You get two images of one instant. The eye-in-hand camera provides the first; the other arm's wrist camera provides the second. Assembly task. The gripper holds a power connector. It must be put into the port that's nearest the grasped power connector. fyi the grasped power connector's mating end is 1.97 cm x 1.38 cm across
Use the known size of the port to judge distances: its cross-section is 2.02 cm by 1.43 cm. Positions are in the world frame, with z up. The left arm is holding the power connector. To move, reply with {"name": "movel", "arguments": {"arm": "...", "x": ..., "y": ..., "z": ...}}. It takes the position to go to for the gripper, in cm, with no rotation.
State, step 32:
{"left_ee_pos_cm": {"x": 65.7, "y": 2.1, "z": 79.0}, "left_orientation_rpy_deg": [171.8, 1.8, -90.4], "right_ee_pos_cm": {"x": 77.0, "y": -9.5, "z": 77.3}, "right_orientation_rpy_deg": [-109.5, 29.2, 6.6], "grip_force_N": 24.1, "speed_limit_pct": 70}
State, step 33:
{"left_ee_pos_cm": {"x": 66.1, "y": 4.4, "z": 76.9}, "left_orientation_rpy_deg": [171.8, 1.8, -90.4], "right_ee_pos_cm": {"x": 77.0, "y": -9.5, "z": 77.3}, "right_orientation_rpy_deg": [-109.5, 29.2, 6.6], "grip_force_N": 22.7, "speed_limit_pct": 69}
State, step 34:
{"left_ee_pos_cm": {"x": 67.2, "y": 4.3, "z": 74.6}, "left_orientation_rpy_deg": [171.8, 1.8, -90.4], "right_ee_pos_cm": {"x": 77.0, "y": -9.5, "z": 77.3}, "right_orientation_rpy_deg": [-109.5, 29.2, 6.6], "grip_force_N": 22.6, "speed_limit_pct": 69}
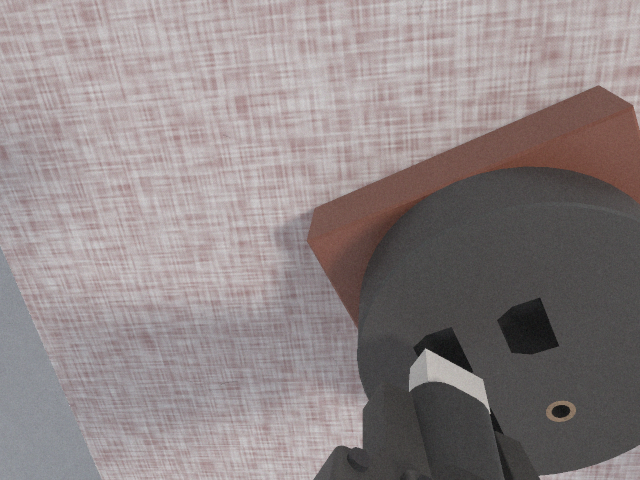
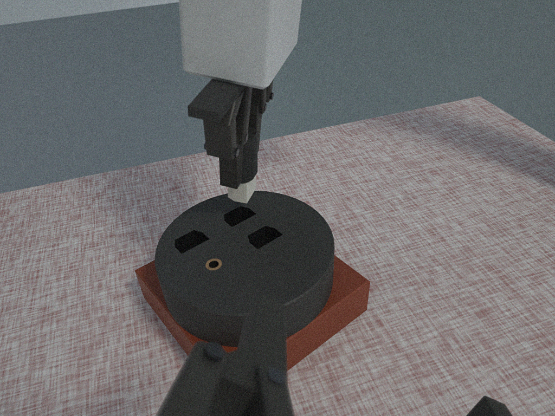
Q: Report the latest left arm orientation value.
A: [171.8, 1.8, -90.4]
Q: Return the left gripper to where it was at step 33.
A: {"name": "movel", "arguments": {"arm": "left", "x": 66.1, "y": 4.4, "z": 76.9}}
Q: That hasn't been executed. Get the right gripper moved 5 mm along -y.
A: {"name": "movel", "arguments": {"arm": "right", "x": 77.0, "y": -10.0, "z": 77.3}}
